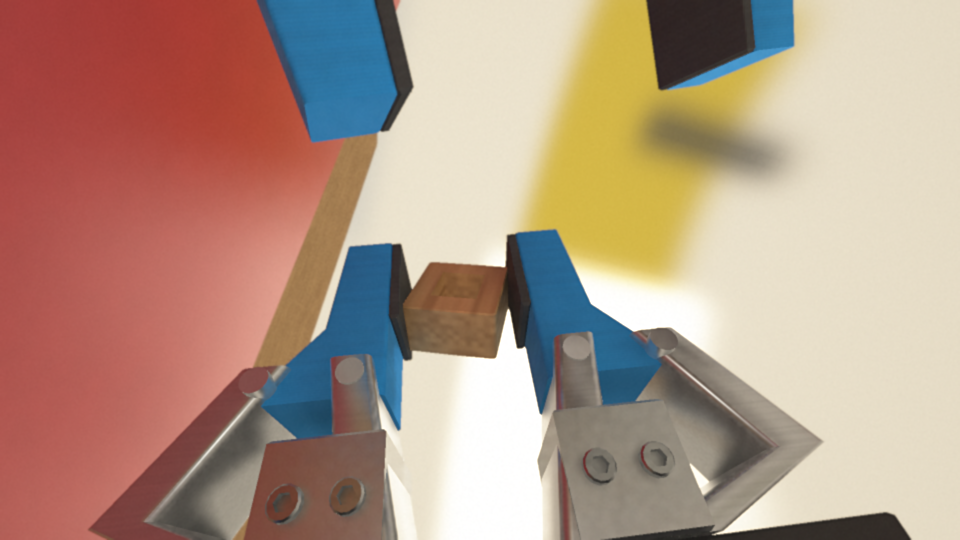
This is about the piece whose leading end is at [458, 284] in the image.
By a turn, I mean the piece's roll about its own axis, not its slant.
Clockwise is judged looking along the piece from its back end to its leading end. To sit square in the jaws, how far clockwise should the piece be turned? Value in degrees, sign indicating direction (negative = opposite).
17
